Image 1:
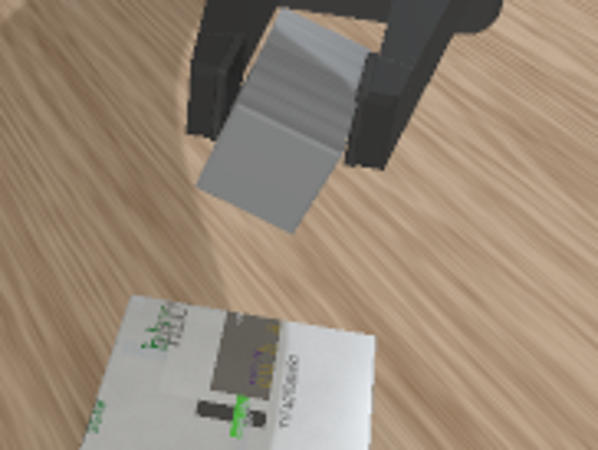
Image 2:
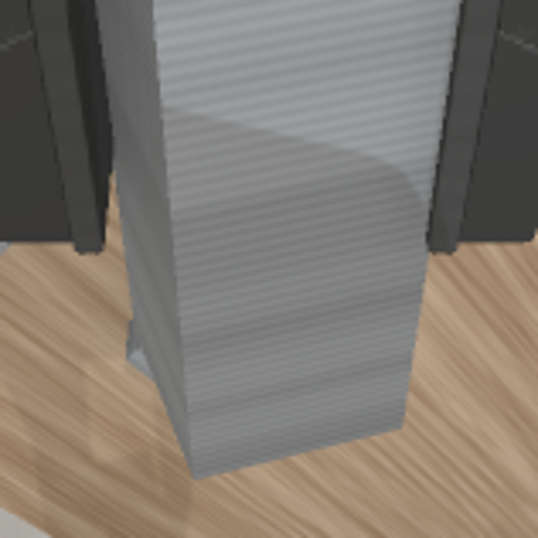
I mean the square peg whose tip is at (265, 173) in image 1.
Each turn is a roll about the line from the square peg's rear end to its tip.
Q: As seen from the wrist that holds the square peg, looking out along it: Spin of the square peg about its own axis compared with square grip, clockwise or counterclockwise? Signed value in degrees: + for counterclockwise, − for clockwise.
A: 18
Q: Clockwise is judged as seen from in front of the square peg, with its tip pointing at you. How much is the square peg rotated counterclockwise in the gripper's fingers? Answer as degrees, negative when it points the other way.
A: -18
